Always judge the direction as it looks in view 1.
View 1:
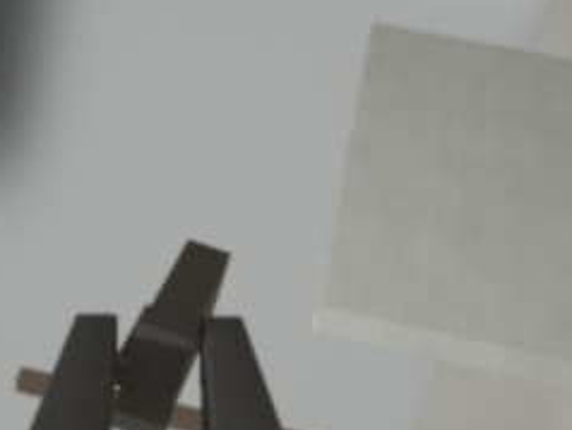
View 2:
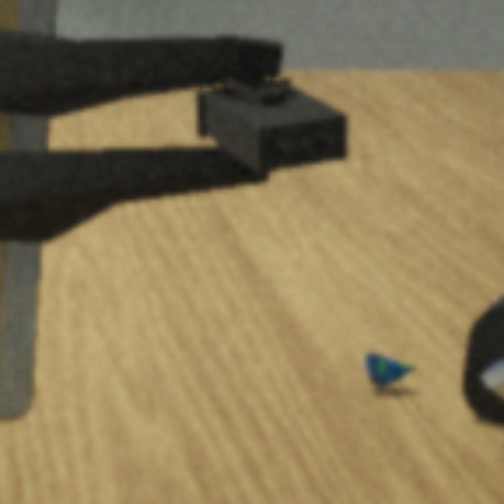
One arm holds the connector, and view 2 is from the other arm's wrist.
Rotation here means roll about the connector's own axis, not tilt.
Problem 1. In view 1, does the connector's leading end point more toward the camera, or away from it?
Away
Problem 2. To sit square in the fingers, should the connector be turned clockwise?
No
